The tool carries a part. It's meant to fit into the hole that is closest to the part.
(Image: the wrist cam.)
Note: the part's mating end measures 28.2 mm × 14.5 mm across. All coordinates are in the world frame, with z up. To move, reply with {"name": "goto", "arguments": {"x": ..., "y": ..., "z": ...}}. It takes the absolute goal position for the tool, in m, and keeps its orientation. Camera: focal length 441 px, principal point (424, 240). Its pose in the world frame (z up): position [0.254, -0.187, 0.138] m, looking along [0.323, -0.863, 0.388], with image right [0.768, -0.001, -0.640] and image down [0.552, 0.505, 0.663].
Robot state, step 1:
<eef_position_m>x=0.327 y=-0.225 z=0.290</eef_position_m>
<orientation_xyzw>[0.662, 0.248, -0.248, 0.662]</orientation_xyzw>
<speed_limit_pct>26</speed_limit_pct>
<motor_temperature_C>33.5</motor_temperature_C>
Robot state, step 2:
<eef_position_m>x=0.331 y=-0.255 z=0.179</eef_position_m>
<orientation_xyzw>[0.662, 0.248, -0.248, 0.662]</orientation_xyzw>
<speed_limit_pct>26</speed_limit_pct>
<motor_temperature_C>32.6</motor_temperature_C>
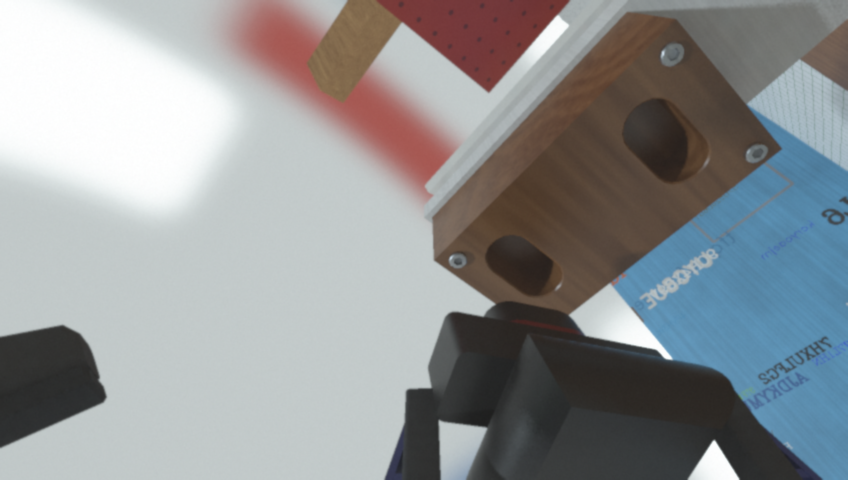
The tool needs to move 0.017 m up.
{"name": "goto", "arguments": {"x": 0.331, "y": -0.255, "z": 0.196}}
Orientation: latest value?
[0.662, 0.248, -0.248, 0.662]
